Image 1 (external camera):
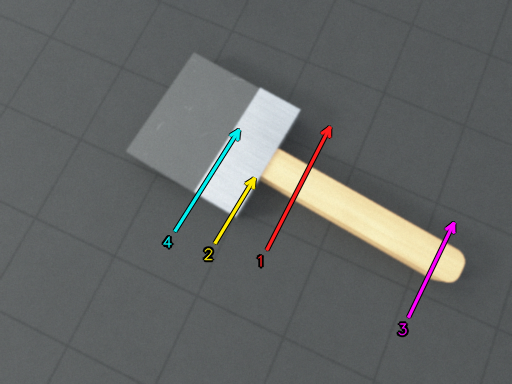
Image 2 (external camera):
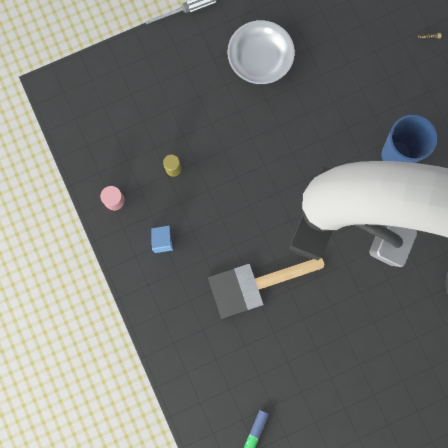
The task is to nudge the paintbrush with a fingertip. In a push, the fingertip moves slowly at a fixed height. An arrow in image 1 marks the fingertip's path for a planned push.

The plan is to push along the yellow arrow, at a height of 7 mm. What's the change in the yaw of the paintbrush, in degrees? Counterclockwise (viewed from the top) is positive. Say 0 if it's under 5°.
0
